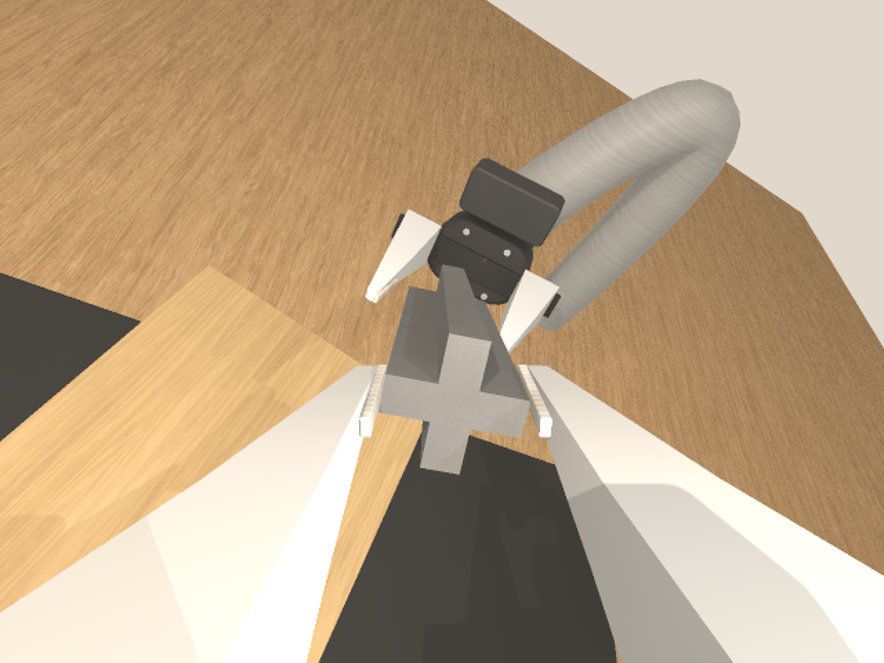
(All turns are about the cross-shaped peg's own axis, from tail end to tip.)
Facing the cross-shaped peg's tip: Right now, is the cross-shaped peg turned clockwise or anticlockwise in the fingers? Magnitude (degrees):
12° anticlockwise
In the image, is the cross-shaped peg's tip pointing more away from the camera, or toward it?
away
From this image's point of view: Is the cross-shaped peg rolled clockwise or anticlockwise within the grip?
clockwise
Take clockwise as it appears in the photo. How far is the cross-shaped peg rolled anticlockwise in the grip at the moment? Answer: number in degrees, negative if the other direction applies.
-12
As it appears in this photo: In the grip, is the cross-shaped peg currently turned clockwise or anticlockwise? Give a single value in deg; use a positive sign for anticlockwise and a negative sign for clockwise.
-12
